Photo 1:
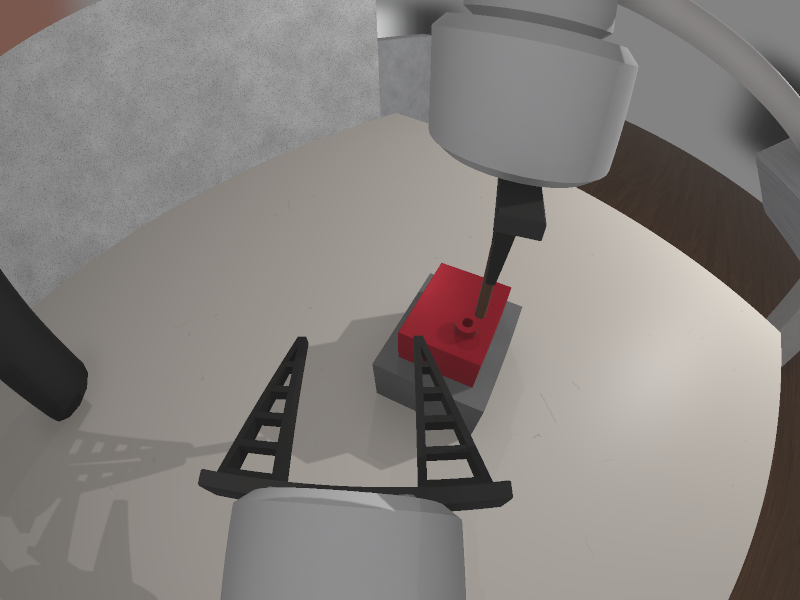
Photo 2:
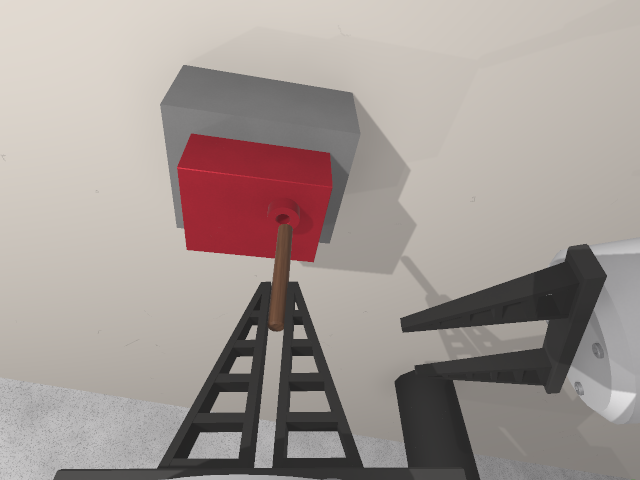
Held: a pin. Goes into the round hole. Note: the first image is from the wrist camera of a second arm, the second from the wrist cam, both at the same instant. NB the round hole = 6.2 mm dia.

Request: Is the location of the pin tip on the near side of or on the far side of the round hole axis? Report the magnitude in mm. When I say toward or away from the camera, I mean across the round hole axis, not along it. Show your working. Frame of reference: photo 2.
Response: Photo 2: leading end at (285, 228), round hole at (283, 219)
Photo 1: leading end at (479, 315), round hole at (467, 322)
Let g be the gap along the axis, d the offset away from photo 2's camera, and s the offset to the right in photo 2
s ≈ 1.2 mm
In photo 2 it looks 3.3 mm out along the axis: 0.68 g + 0.73 d = 3.3
In photo 1 it looks 5.5 mm across the axis (right is positive): -1.0 d - 0.1 s = 5.5
Solving: g = 10.9 mm, d = -5.6 mm
So: 5.6 mm to the near side
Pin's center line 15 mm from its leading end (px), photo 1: (485, 296)
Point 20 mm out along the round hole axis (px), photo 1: (473, 299)
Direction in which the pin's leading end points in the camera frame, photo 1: [0.01, 0.67, 0.74]
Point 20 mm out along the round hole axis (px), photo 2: (281, 253)
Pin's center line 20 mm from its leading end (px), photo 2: (282, 265)
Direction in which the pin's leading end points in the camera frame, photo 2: [0.00, -0.72, 0.70]
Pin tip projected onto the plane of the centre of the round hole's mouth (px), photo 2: (286, 210)
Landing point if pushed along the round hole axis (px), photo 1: (476, 327)
